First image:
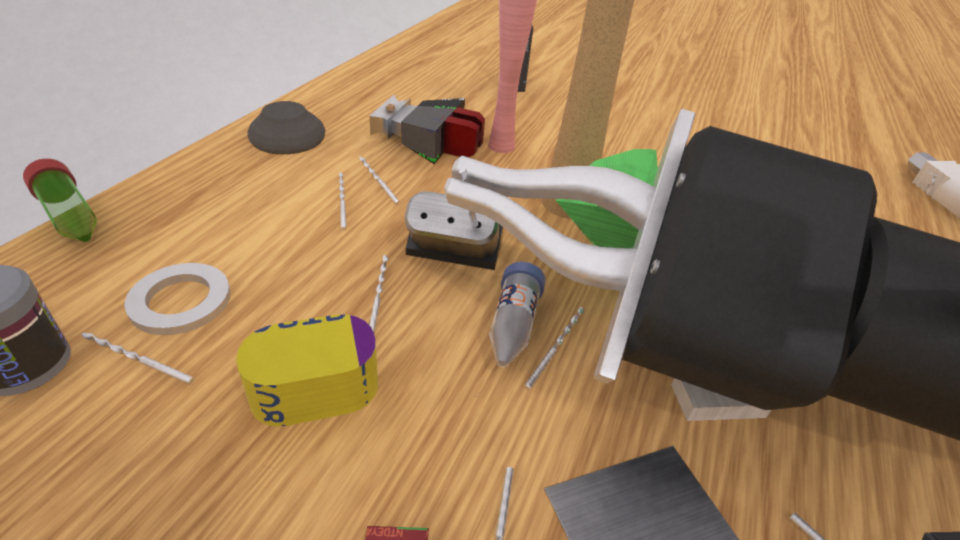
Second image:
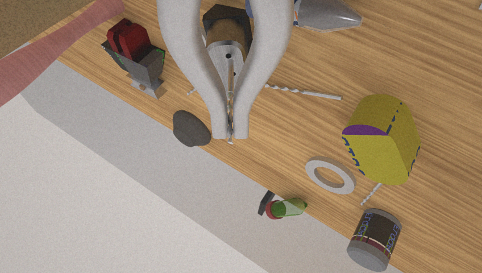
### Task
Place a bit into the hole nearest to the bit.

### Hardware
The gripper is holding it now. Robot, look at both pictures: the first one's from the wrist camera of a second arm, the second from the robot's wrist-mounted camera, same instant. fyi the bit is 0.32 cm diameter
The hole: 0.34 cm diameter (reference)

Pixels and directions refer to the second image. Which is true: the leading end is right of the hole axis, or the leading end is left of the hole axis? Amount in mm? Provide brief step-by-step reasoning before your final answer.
Leading end at (230, 60), hole at (228, 56)
Gap along the axis ≈ 2.9 mm
Pushed straight in, it lands at (231, 57)
Its miss has a component of 2.5 px right
Scale that way ≈ 1.74 px/mm
Offset = 2.5 / 1.74 = 1.4 mm
Final answer: 1.4 mm right
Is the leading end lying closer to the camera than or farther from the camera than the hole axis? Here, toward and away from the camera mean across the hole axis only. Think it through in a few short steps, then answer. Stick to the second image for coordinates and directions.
The second image: leading end at (230, 60), hole at (228, 56)
The first image: leading end at (474, 224), hole at (478, 224)
Let g be the gap along the axis, d the offset away from the second image's camera, and s the offset to the right in the second image
s ≈ 1.4 mm
In the second image it looks 2.6 mm out along the axis: 0.6 g + 0.8 d = 2.6
In the first image it looks -1.5 mm across the axis (right is positive): -0.88 d - 0.48 s = -1.5
Solving: g = 3.1 mm, d = 0.9 mm
Final answer: Farther
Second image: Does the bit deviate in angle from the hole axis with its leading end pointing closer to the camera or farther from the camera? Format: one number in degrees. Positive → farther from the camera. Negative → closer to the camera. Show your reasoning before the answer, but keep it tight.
Leading end at (230, 60)
50 mm back along its center line: (230, 129)
If it were straight, that would be at (228, 127)
The difference has a component of 2.4 px farther from the camera
At about 1.36 px/mm, that's 2.4 / 1.36 = 1.8 mm
Its rear end leans asin(1.8 / 50) = 2° that way, so its leading end points closer to the camera
Final answer: -2
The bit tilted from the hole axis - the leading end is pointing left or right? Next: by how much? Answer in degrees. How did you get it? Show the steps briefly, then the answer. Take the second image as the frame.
Leading end at (230, 60)
50 mm back along its center line: (230, 129)
If it were straight, that would be at (228, 127)
The difference has a component of 1.8 px right
At about 2.1 px/mm, that's 1.8 / 2.1 = 0.9 mm
Its rear end leans asin(0.9 / 50) = 1° that way, so its leading end points left
Final answer: 1° left
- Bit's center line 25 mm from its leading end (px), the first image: (470, 203)
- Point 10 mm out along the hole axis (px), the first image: (477, 217)
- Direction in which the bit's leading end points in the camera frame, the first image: [0.08, 0.28, 0.96]
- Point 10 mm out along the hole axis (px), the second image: (228, 67)
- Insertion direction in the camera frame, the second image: [0.00, -0.78, 0.63]
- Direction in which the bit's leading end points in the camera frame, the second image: [-0.01, -0.80, 0.60]
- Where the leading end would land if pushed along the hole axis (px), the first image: (475, 226)
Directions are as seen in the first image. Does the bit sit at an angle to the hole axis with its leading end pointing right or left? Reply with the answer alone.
Right
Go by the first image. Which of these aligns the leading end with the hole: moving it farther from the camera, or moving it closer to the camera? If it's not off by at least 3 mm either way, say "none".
none
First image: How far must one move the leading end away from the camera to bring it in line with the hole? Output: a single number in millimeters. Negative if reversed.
0.8
